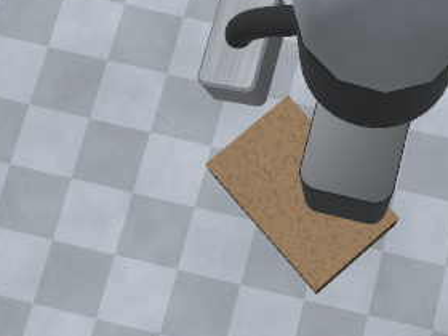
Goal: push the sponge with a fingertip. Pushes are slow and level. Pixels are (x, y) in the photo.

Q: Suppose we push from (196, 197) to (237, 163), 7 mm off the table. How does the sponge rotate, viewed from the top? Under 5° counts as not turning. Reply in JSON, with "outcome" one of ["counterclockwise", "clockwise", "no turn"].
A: {"outcome": "clockwise"}
